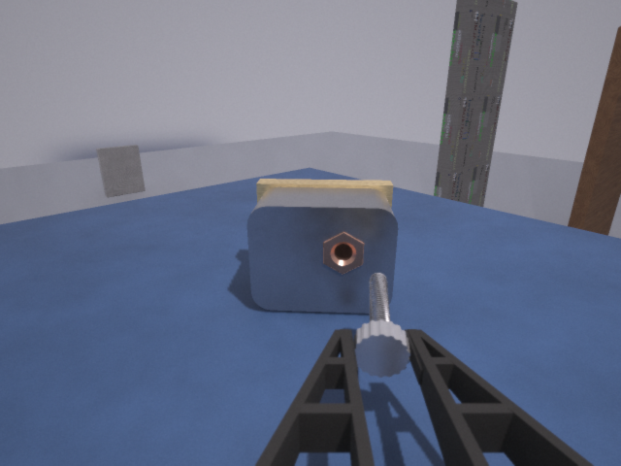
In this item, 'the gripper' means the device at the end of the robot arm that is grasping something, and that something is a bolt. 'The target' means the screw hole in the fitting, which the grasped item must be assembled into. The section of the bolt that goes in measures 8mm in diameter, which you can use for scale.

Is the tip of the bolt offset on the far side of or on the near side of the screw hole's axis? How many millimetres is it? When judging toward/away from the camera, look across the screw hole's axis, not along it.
2.7 mm to the far side

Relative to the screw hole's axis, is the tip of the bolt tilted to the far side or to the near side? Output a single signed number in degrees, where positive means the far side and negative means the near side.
-4

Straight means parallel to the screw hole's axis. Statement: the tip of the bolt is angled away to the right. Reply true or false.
true
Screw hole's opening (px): (343, 253)
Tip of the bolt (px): (378, 280)
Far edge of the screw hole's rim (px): (344, 262)
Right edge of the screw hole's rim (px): (352, 252)
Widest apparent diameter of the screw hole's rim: 19 px
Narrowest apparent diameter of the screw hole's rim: 17 px
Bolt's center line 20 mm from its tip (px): (379, 307)
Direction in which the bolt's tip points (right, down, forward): [0.13, -0.44, 0.89]
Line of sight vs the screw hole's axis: 24 degrees
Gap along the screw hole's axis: 26.8 mm
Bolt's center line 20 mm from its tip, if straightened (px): (383, 303)
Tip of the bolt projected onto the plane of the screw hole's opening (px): (372, 255)
